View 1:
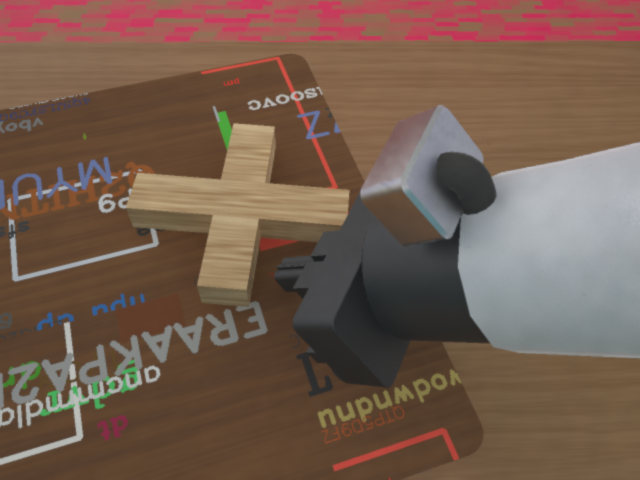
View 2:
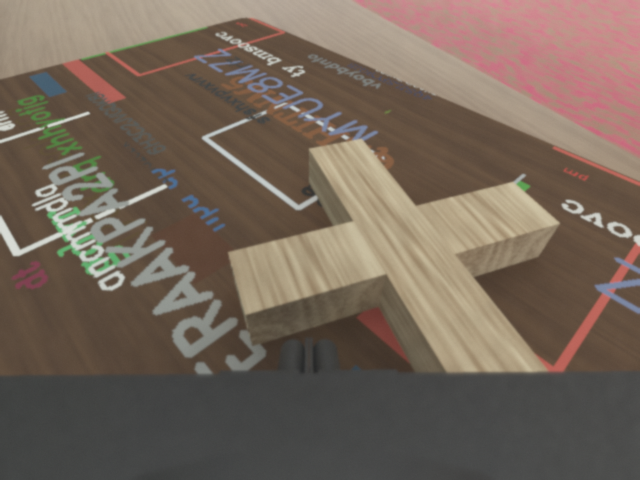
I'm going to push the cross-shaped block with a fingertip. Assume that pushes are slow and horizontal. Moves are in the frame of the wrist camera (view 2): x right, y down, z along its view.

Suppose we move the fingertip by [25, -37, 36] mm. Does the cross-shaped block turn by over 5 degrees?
Yes
